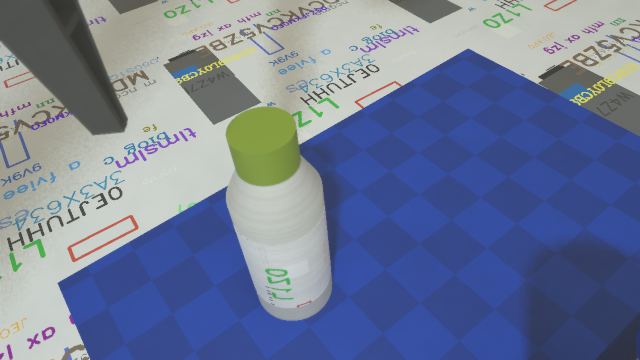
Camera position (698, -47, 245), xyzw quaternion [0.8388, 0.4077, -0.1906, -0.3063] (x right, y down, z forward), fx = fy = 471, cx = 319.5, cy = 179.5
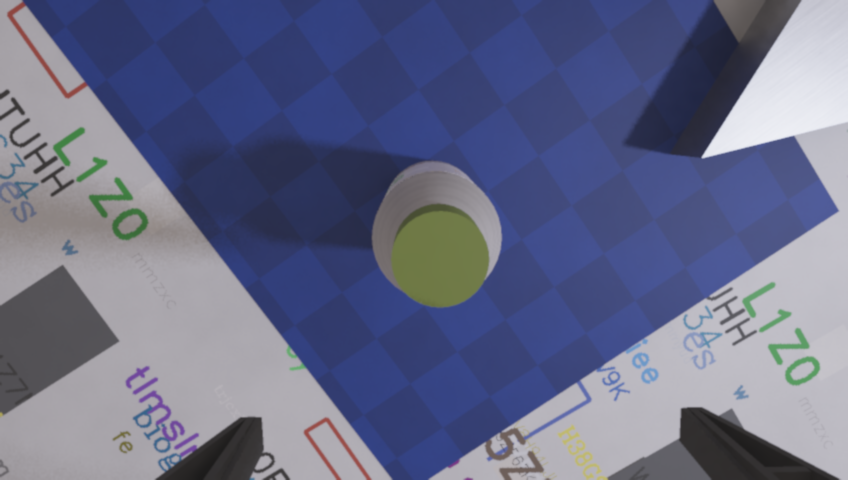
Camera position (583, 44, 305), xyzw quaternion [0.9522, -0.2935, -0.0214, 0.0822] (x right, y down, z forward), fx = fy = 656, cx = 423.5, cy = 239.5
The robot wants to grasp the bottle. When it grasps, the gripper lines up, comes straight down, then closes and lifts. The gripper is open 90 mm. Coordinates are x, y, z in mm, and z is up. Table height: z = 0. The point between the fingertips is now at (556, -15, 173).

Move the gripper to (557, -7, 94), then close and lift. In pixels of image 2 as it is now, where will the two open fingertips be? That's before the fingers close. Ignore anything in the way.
(304, 304) and (575, 298)

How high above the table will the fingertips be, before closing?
94 mm

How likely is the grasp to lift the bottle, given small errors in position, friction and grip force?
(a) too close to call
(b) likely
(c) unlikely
c
